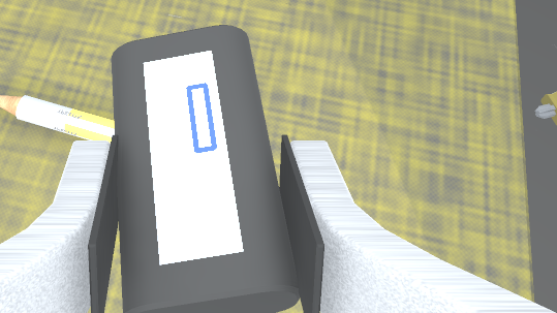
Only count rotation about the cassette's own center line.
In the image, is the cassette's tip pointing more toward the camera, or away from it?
away
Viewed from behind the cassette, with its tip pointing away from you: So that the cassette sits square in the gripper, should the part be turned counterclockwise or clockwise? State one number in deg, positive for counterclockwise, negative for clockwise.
-10
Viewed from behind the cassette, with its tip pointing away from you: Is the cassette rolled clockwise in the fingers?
no
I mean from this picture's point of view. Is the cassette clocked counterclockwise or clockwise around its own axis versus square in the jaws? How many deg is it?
counterclockwise, 10°
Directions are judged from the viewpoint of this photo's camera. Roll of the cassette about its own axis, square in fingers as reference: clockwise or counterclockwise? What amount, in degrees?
counterclockwise, 10°
